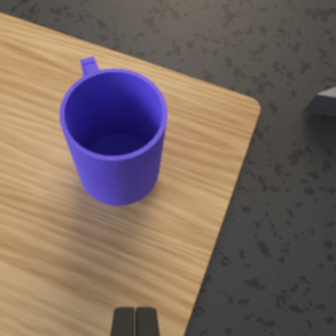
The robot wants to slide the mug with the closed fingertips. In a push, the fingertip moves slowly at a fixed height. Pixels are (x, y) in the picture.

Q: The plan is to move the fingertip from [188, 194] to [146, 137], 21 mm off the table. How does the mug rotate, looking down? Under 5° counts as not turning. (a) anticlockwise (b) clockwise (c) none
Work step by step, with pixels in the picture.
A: In the picture, it goes mostly up.
The center of mass is at [114, 142]. Projected to the push's height, it's at [116, 153].
The push's line passes right of the center of mass.
Pushing up, right of the center of mass, turns it counterclockwise.
Answer: a
